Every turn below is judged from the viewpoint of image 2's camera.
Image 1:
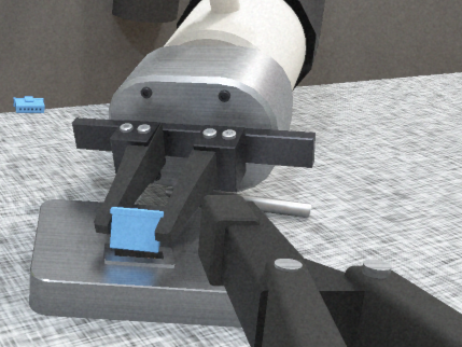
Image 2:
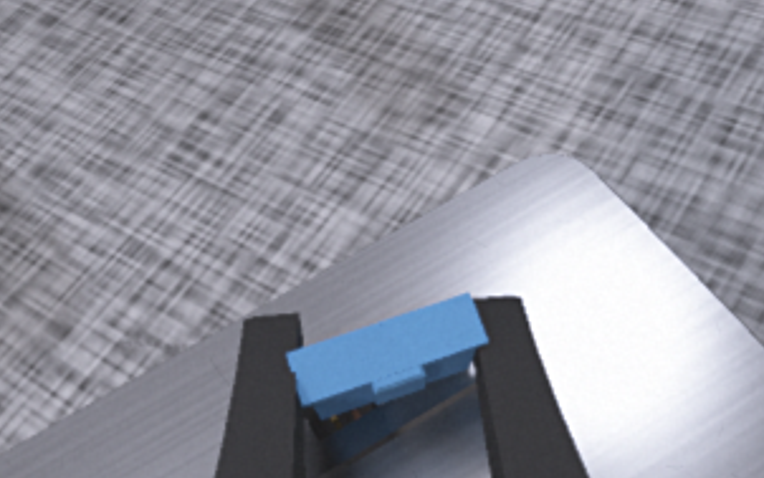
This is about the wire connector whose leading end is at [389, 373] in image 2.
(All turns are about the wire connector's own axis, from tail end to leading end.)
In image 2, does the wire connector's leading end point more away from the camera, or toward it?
Away
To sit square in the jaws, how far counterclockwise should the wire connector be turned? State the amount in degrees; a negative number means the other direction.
-14
